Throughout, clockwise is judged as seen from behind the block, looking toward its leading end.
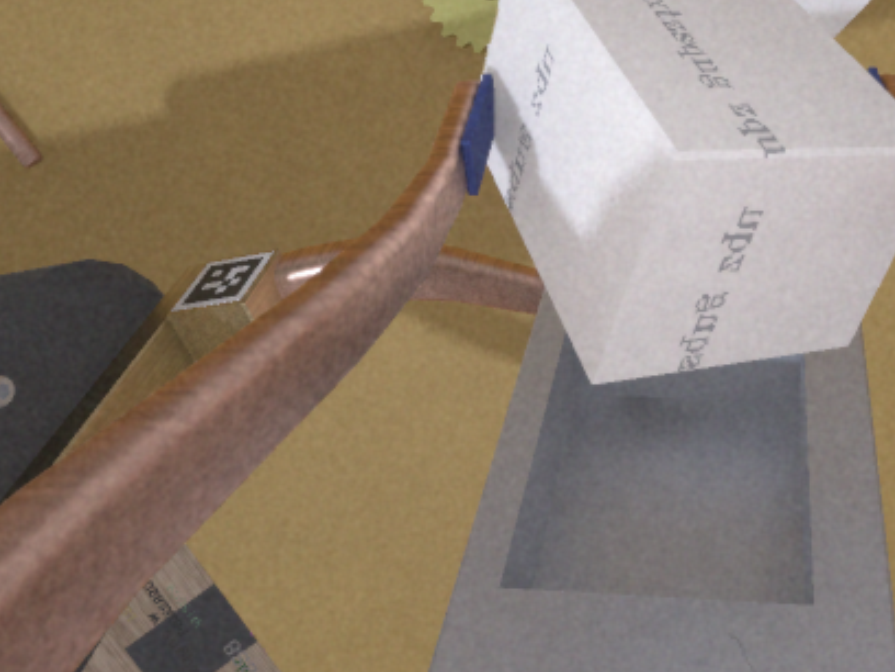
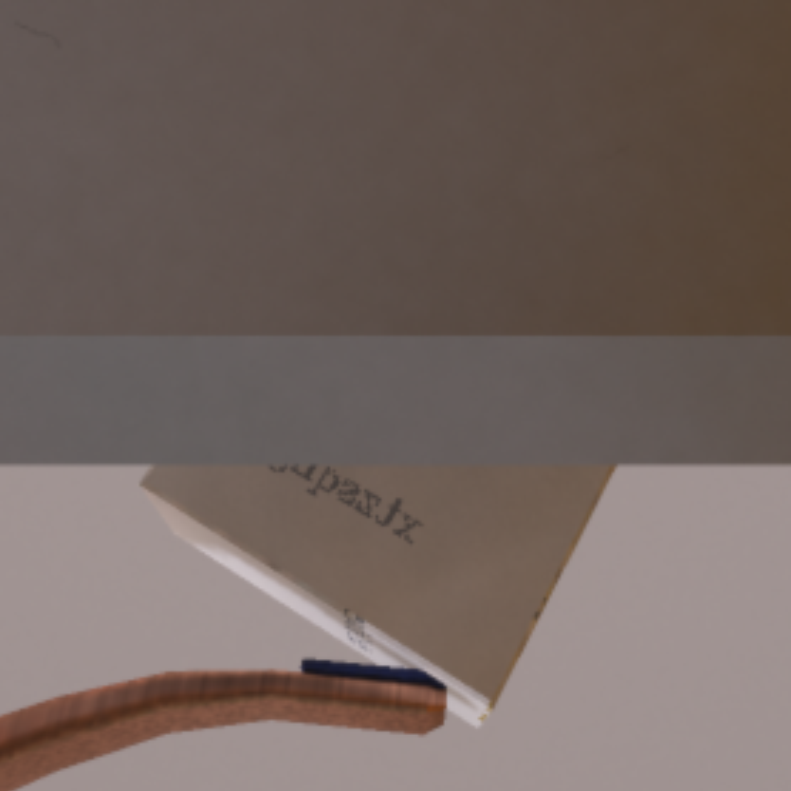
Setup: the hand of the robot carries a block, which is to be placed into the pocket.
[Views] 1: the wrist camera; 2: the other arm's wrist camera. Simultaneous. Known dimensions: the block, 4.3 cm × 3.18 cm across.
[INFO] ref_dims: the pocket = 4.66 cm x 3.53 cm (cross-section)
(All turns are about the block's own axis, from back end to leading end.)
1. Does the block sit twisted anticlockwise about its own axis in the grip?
yes
